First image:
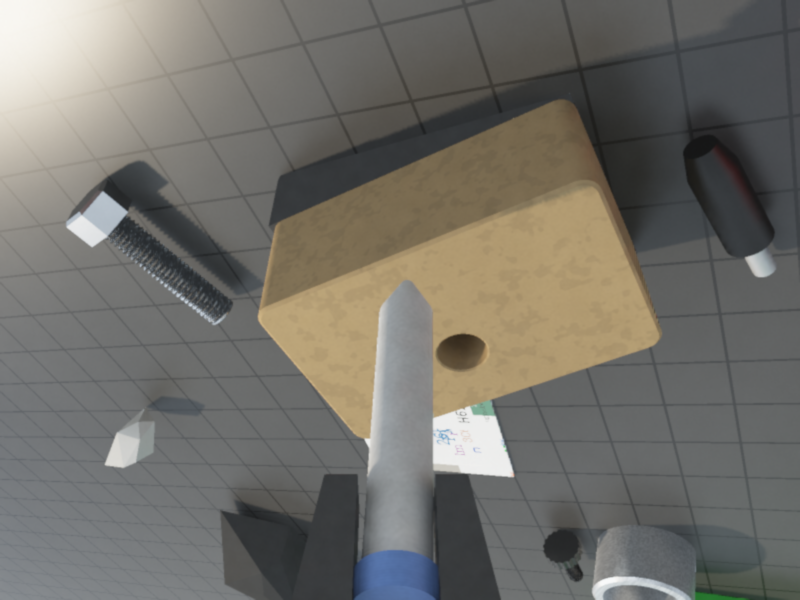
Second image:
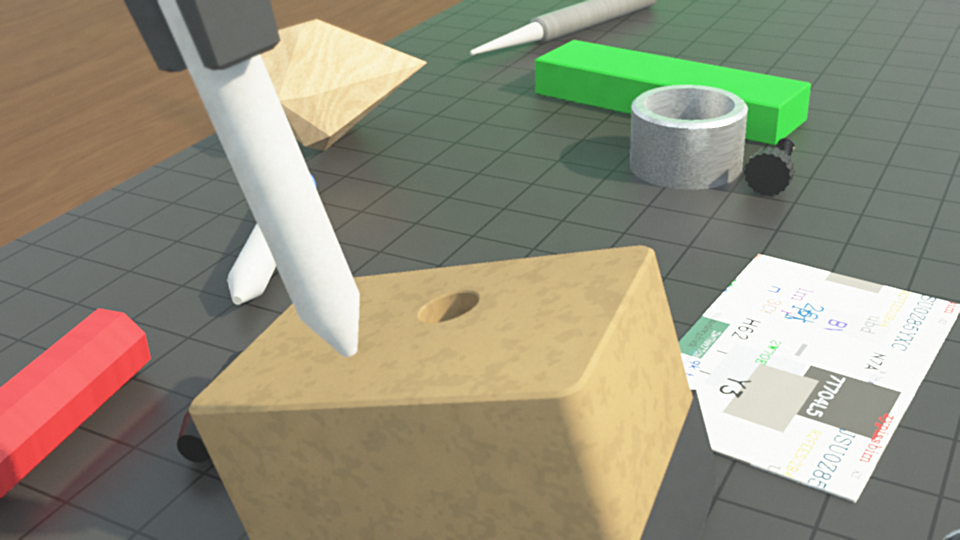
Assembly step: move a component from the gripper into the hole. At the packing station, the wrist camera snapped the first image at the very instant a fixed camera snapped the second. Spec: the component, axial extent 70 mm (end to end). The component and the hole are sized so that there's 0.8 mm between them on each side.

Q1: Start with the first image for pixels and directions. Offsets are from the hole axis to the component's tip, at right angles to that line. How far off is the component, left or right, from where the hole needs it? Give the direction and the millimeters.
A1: 11.1 mm left
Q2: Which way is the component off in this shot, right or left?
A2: It's off to the left.
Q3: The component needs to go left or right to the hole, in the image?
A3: Right
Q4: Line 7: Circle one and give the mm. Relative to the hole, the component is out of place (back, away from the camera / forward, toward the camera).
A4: Forward, toward the camera, 28.7 mm
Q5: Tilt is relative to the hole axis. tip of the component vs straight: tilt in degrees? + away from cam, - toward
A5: +2°
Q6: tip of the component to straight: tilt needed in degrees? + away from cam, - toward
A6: -2°
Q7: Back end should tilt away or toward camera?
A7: away
